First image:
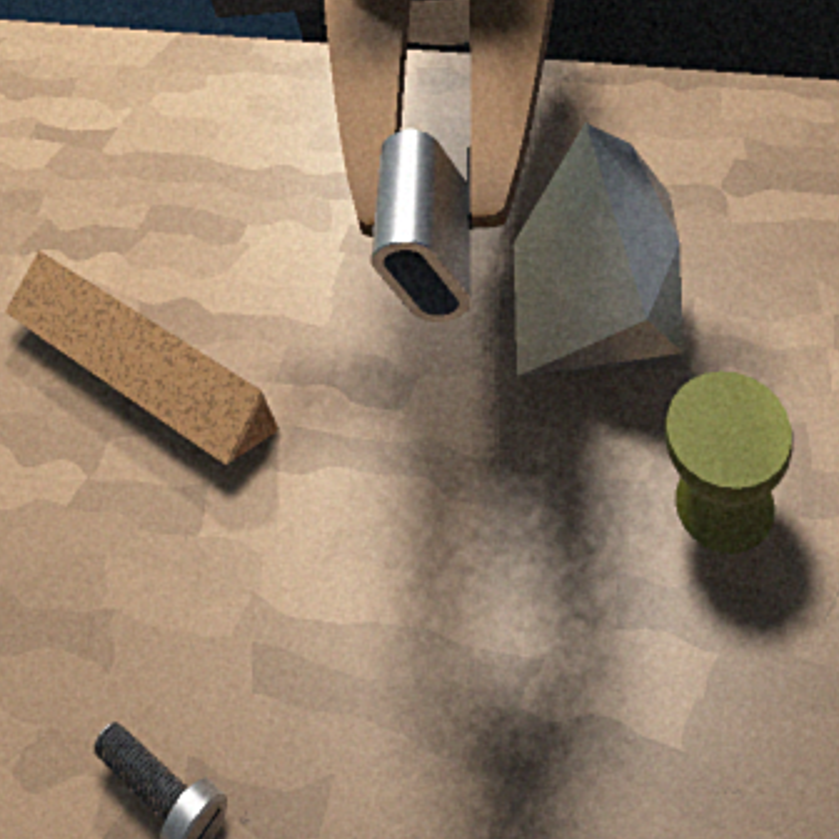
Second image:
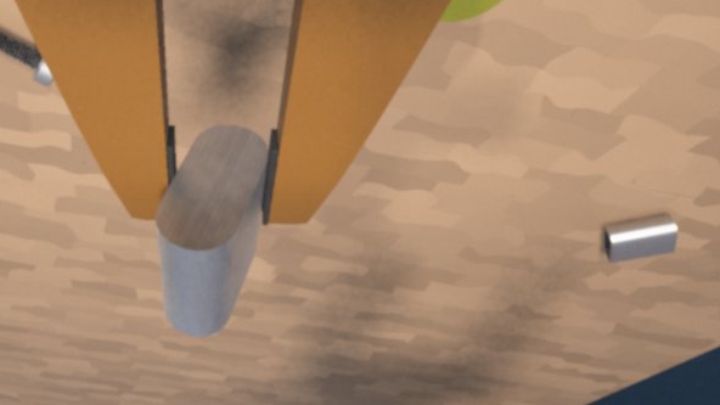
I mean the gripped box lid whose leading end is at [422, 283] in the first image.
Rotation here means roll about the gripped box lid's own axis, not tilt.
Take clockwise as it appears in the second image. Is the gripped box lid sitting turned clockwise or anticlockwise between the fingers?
clockwise
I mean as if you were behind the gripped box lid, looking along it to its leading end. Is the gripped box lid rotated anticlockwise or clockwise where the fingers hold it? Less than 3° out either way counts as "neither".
clockwise
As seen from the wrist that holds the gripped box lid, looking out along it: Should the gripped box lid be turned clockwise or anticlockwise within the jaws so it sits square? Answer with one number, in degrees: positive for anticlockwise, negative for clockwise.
19
